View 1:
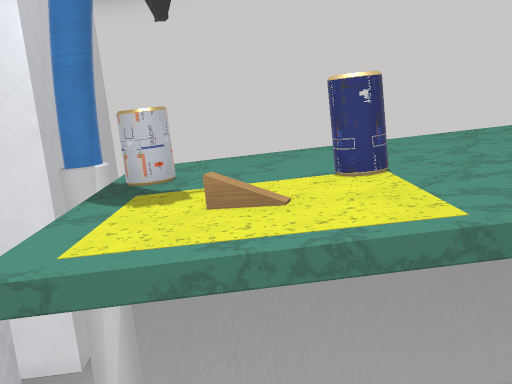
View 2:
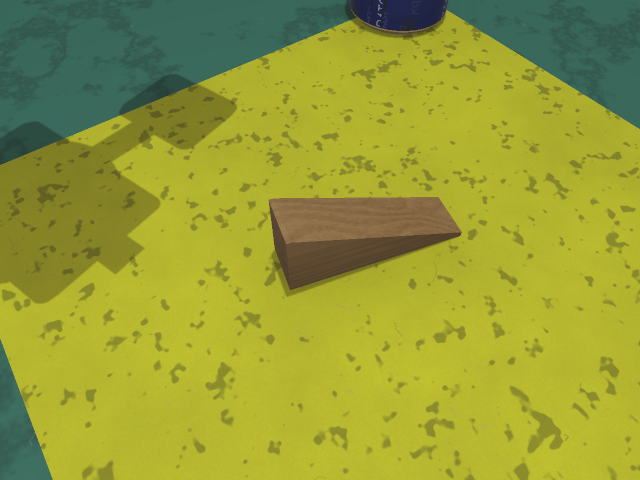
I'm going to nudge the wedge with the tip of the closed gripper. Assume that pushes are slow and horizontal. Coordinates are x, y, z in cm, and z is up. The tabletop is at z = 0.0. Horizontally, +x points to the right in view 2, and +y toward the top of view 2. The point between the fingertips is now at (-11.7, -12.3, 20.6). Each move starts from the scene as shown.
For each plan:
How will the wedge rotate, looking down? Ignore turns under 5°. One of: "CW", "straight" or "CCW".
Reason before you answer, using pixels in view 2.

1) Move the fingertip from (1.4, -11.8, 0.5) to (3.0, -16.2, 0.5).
Center of mass: (346, 234)
Path: (363, 160) to (405, 231)
Looking along the push, its line passes 2.8 cm left of the center of mass.
Pushing on the left turns it clockwise.
Answer: CW

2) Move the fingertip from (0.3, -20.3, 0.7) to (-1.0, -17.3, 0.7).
Center of mass: (346, 234)
Path: (349, 313) to (316, 248)
Looking along the push, its line passes 1.3 cm left of the center of mass.
Pushing on the left turns it clockwise.
Answer: CW
